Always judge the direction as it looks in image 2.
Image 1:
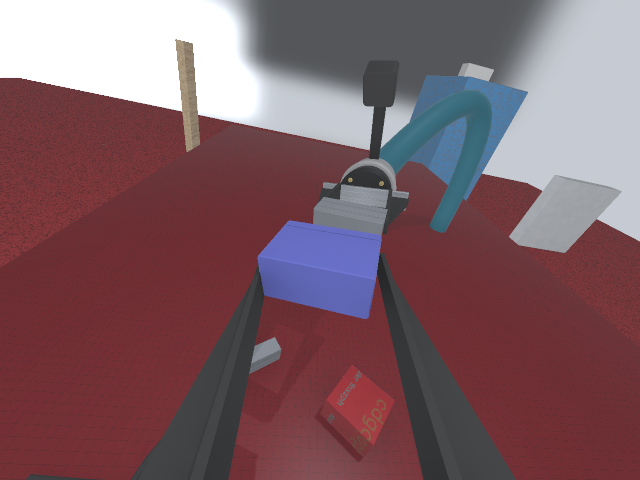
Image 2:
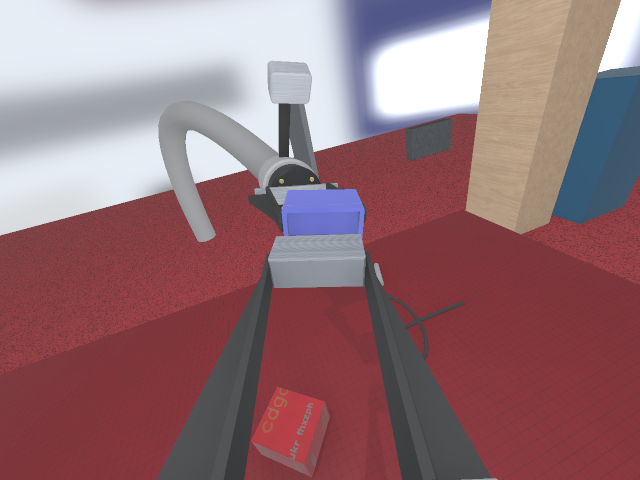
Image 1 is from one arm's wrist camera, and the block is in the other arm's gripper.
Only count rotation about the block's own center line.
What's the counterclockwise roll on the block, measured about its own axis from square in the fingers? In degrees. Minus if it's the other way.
2
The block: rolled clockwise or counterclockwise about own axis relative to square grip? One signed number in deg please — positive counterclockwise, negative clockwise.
2
